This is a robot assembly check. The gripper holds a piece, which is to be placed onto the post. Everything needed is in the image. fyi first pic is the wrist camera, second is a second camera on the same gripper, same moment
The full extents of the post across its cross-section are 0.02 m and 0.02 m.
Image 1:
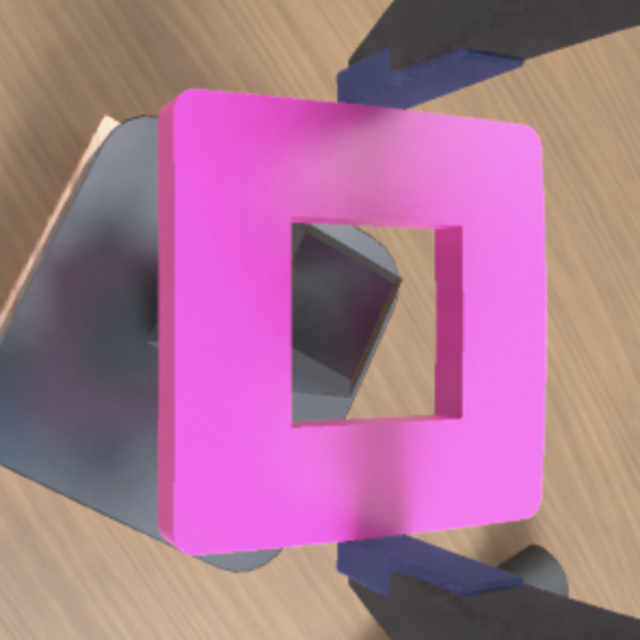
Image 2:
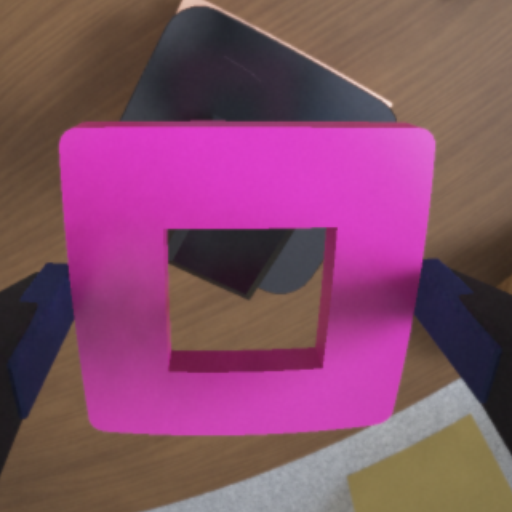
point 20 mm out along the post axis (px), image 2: (229, 302)

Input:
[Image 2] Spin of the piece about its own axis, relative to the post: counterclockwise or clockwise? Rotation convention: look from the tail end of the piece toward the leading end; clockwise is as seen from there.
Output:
counterclockwise
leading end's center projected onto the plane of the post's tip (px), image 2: (243, 253)
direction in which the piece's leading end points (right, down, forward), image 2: [0.00, -0.18, 0.98]
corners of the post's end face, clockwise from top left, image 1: (305, 231), (393, 283), (351, 380), (259, 330)
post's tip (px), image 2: (229, 245)

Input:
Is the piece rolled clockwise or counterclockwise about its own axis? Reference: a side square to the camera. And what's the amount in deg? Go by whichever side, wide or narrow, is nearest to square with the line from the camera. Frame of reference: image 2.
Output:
9.6 degrees clockwise

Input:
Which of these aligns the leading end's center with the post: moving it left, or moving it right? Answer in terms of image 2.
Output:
left

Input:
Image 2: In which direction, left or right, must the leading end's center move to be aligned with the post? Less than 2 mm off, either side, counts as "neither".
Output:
left
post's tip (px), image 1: (328, 306)
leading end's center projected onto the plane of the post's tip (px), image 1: (319, 325)

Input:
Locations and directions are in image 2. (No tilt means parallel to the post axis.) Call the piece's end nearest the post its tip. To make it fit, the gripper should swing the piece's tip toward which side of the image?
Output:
Right

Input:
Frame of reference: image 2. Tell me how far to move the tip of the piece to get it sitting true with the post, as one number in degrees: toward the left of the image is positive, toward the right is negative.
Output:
-2.2°
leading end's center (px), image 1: (356, 322)

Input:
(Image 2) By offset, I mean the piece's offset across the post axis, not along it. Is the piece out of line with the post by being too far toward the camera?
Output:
No

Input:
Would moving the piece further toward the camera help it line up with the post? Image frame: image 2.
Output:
Yes
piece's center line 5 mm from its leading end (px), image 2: (248, 300)

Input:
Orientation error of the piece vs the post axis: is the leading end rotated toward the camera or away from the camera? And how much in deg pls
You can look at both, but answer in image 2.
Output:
3.8 degrees away
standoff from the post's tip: 12.5 mm
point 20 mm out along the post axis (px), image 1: (392, 298)
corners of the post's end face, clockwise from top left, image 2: (210, 191), (287, 228), (246, 294), (172, 260)
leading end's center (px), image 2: (246, 286)
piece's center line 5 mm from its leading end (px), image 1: (375, 322)

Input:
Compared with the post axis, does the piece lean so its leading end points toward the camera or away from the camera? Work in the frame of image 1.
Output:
toward
